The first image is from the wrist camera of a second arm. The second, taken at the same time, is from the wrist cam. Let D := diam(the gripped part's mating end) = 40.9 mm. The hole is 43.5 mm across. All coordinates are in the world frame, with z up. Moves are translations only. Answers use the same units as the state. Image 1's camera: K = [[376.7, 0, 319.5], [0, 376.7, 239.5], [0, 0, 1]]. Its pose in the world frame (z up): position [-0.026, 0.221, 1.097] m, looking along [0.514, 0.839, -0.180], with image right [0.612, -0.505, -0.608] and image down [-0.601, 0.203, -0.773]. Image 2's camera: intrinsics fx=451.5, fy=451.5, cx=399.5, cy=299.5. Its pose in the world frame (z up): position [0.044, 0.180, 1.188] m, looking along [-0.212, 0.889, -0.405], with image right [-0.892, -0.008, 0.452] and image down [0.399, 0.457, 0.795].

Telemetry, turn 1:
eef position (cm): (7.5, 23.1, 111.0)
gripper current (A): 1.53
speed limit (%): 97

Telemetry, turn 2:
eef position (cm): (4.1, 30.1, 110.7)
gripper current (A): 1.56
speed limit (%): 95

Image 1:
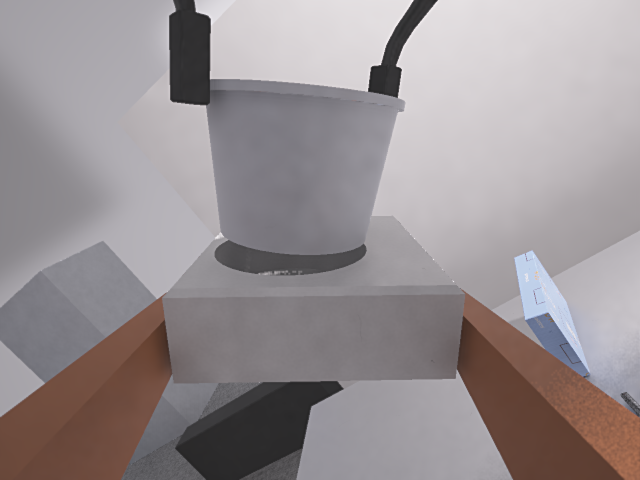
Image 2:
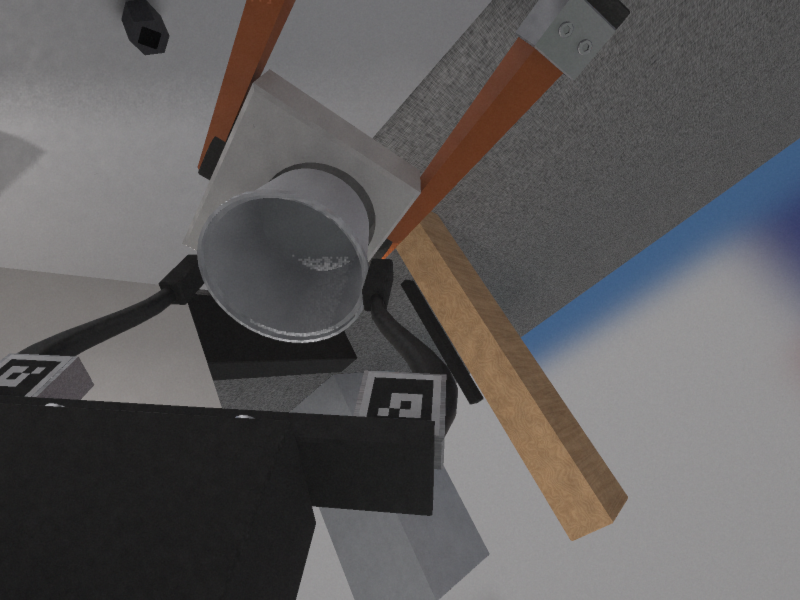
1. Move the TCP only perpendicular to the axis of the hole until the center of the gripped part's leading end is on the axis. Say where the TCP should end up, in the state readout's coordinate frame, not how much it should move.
(4.1, 30.2, 110.8)
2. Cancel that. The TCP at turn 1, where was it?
(7.5, 23.1, 111.0)
